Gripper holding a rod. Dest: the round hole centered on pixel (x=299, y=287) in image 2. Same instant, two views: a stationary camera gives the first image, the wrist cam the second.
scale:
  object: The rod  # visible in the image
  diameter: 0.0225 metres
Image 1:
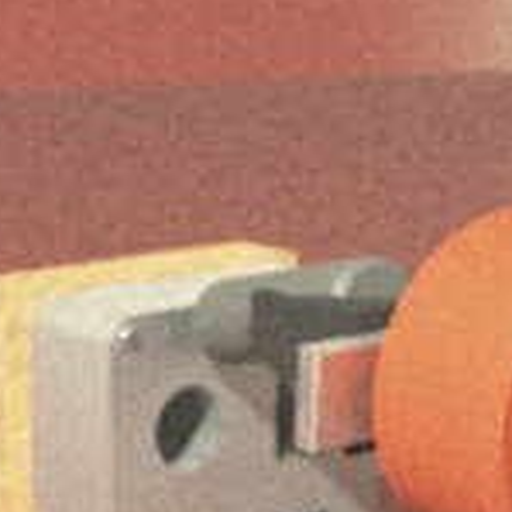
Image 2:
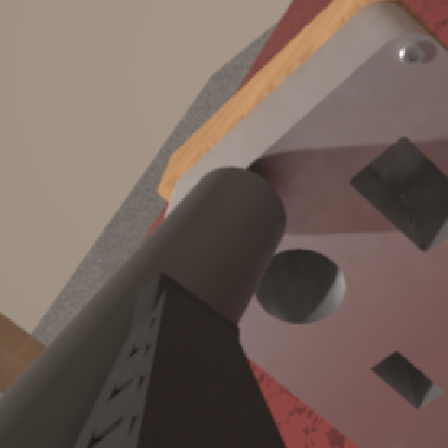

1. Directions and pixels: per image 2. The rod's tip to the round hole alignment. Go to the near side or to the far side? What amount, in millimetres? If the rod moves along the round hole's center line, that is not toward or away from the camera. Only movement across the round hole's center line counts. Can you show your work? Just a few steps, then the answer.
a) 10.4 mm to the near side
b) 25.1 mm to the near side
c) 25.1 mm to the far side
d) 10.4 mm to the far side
Image 2: tip at (241, 207), round hole at (299, 287)
Image 1: tip at (228, 322), round hole at (190, 428)
Let g be the gap along the axis, d the offset away from image 2's camera, and s the offset to the right in image 2
s ≈ -14.0 mm
In image 2 it looks -17.1 mm out along the axis: 0.64 g + 0.77 d + 0.06 s = -17.1
In image 1 it looks 1.5 mm out along the axis: 0.65 g - 0.32 d + 0.69 s = 1.5
Solving: g = 4.8 mm, d = -25.1 mm
Answer: c

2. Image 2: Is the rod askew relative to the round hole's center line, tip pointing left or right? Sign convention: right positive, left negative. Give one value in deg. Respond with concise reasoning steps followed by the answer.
Tip at (241, 207)
20 mm back along its center line: (205, 259)
If it were straight, that would be at (234, 265)
The difference has a component of 30.2 px left
At about 5.14 px/mm, that's 30.2 / 5.14 = 5.9 mm
Its tail end leans asin(5.9 / 20) = 17° that way, so its tip points right
Answer: 17
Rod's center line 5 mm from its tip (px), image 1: (237, 321)
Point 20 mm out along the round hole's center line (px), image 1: (239, 443)
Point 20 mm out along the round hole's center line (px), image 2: (302, 351)
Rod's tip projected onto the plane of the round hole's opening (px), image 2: (242, 196)
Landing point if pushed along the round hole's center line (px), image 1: (215, 319)

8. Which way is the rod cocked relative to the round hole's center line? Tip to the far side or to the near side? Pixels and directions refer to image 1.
Far side

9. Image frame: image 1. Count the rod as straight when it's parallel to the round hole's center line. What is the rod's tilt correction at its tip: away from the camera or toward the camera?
The tip needs 15° toward the camera.

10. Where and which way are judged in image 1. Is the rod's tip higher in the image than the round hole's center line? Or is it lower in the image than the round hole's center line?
Higher
